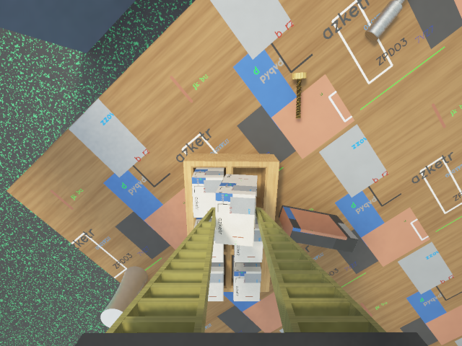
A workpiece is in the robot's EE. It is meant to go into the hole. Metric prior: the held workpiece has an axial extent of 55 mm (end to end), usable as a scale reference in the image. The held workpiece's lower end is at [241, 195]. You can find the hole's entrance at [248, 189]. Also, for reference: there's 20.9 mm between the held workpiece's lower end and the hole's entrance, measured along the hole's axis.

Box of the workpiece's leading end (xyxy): [226, 174, 256, 215]
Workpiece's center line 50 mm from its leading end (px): [235, 217]
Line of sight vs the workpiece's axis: 21°
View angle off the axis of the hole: 23°
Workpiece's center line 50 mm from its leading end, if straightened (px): [244, 221]
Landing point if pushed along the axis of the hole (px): [240, 187]
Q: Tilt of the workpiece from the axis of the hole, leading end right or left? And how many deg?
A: Right, 7°
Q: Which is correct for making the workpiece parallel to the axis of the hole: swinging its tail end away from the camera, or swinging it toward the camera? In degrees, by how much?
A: Away, 5°
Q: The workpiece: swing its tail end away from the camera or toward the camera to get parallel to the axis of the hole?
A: Away
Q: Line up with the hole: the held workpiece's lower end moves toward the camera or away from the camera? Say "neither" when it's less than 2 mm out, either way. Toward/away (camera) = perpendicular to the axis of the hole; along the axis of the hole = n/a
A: Away
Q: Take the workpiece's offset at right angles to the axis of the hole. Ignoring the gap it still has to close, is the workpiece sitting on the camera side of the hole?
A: Yes
